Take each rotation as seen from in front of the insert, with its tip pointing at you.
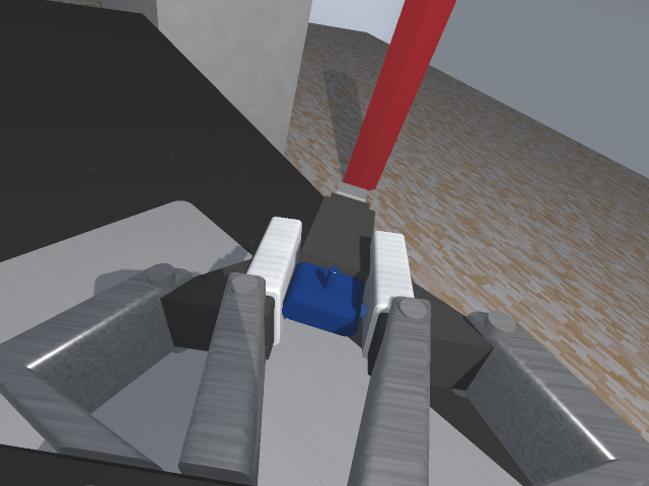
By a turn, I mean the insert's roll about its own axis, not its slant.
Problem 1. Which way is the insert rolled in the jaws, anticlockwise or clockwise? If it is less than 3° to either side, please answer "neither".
anticlockwise
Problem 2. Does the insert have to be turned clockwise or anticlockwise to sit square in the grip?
clockwise
